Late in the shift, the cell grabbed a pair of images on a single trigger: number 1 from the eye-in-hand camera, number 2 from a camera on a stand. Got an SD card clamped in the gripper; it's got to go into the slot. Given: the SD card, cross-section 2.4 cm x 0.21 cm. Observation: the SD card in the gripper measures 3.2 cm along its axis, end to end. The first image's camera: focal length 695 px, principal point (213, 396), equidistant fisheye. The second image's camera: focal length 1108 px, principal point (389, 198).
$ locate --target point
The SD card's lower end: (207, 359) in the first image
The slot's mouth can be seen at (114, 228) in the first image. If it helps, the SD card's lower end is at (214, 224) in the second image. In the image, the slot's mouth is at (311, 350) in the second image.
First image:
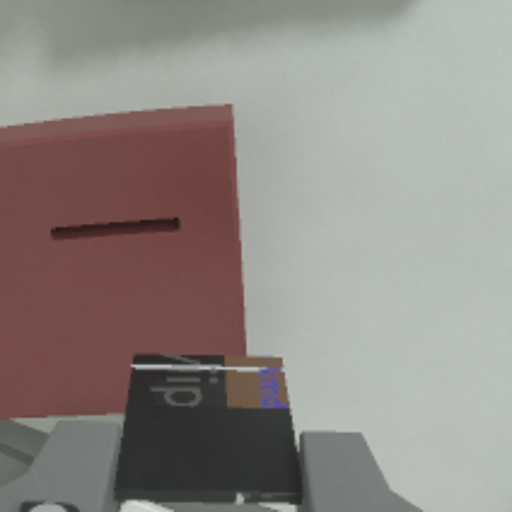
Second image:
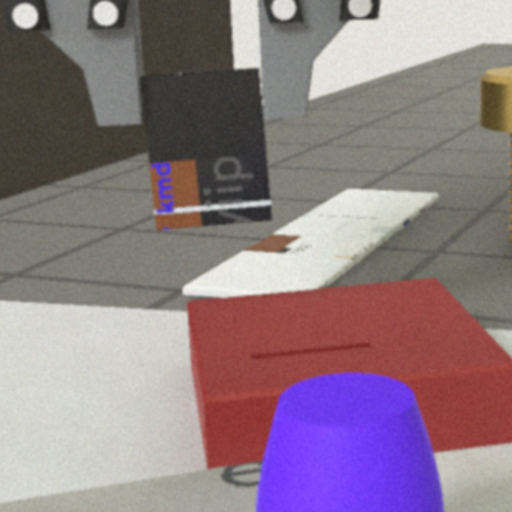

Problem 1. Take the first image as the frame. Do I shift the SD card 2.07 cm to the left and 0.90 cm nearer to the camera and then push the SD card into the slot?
No. Swing the SD card's rear end 2° to the left, pivoting on its leading end. Twist it 6° anticlockwise, as seen from its rear end. Then make that move, and guide it straight in.
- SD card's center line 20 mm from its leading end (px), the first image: (208, 438)
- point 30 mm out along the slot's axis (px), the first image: (84, 301)
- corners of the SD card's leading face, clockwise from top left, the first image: (134, 352), (281, 356), (280, 367), (134, 363)
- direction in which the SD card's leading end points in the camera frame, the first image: [-0.01, -0.59, 0.81]
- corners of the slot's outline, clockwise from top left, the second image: (251, 354), (368, 342), (371, 346), (252, 359)
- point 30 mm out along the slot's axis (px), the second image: (305, 208)
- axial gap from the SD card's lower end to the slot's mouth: 2.46 cm
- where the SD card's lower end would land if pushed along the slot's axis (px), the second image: (221, 335)
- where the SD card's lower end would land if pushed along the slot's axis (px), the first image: (211, 293)
